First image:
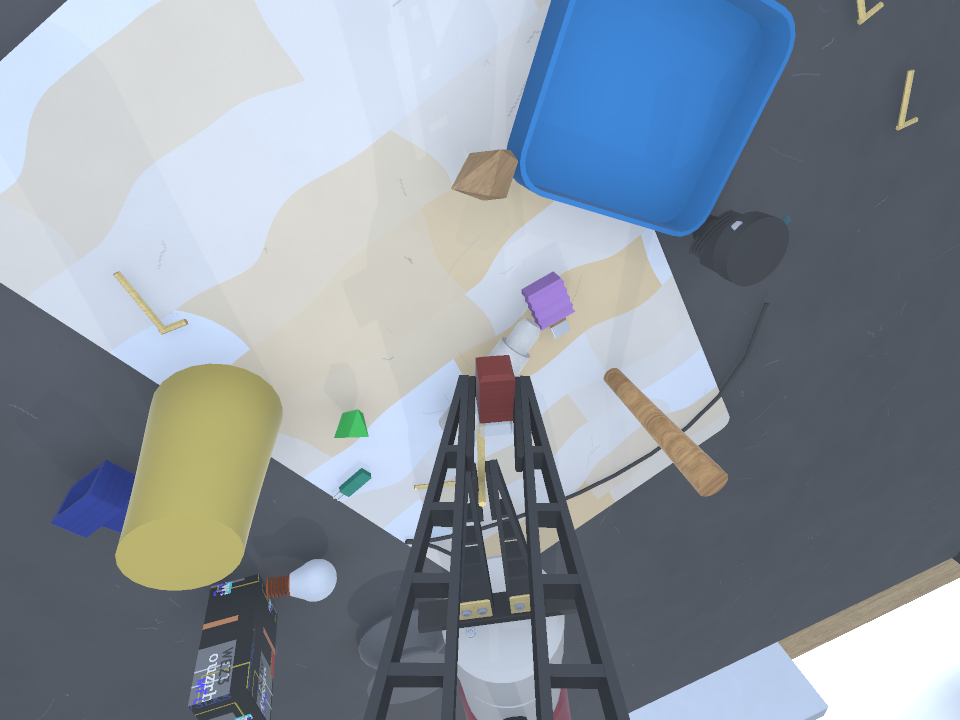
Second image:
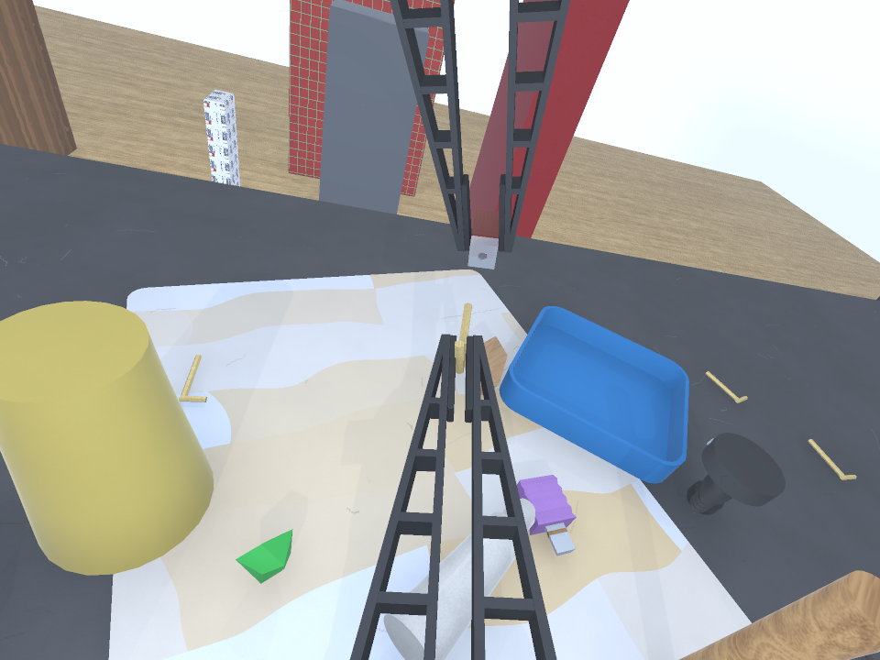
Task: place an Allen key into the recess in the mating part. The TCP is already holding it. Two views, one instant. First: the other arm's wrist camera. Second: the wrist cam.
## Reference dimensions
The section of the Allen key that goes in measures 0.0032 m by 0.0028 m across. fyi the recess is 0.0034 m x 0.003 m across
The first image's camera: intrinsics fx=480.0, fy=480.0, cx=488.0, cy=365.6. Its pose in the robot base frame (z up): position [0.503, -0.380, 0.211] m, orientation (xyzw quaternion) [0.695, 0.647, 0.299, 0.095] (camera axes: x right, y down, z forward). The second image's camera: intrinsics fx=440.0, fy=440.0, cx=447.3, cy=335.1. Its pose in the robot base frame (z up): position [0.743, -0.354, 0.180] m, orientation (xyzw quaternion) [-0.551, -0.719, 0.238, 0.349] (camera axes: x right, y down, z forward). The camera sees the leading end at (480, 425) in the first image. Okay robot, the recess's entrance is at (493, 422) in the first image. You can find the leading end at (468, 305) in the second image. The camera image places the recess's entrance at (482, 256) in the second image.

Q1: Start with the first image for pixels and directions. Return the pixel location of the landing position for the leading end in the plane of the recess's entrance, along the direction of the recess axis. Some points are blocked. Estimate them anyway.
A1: (480, 396)
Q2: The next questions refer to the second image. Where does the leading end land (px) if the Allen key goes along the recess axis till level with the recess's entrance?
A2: (471, 280)
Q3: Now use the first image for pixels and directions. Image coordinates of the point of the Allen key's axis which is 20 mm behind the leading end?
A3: (481, 463)
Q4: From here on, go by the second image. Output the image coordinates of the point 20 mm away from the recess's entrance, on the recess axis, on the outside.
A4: (478, 293)
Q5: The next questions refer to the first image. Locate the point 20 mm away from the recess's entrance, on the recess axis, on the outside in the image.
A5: (492, 462)
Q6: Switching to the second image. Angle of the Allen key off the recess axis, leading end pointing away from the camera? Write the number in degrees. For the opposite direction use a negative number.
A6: 4
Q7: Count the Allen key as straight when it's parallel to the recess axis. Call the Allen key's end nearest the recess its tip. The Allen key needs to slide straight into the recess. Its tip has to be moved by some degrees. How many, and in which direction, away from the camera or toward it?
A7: 4 degrees, toward the camera.
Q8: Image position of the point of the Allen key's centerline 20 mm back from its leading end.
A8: (462, 344)
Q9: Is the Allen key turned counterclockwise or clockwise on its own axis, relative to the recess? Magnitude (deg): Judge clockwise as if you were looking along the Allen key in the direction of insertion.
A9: Can't tell exactly from this view: probably between 17° clockwise and 14° counterclockwise. I'd look again from closer, or from another side.
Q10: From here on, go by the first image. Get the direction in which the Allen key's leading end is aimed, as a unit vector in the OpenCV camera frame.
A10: [0.00, -0.79, -0.61]
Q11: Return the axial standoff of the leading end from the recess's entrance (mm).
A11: 14.3
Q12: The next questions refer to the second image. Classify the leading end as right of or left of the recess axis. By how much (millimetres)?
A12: 2.8 mm left
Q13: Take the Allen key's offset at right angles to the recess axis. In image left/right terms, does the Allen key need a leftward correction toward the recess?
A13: No
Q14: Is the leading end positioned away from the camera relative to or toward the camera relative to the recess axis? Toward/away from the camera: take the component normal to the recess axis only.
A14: away
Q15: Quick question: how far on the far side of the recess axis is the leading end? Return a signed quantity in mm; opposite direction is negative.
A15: 11.9
